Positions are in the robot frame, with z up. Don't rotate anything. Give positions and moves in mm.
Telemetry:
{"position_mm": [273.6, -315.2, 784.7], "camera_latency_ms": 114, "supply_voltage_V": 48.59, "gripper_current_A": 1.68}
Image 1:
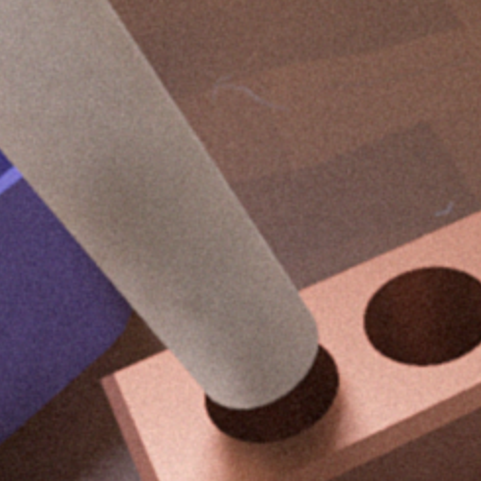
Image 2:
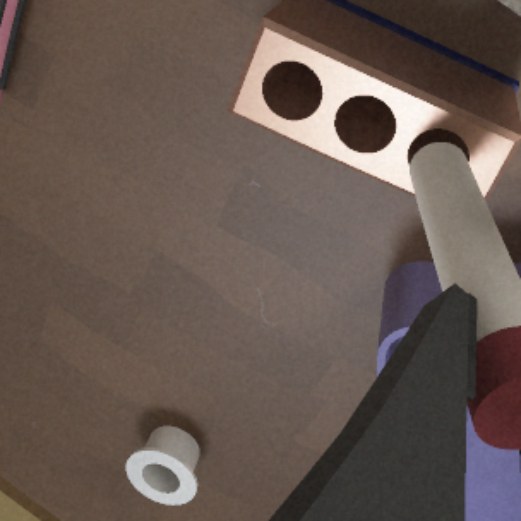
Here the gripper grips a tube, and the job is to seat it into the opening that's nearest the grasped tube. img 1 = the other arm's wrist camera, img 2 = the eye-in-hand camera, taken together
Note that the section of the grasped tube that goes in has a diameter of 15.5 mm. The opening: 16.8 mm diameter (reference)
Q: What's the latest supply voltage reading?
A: 48.59 V
